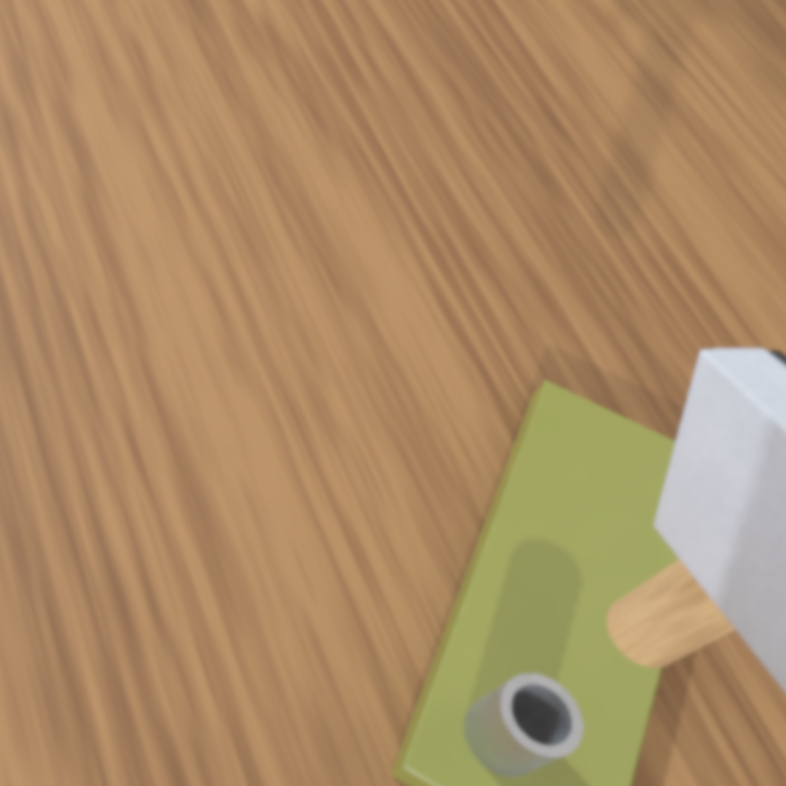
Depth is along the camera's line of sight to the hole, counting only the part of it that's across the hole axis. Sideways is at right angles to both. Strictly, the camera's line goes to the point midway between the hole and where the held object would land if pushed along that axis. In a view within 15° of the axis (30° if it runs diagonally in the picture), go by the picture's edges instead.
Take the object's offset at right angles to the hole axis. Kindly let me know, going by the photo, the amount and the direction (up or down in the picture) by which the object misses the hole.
Up, 2.2 mm
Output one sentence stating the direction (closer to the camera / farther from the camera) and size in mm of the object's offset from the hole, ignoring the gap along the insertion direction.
The object is 1.0 mm closer to the camera.
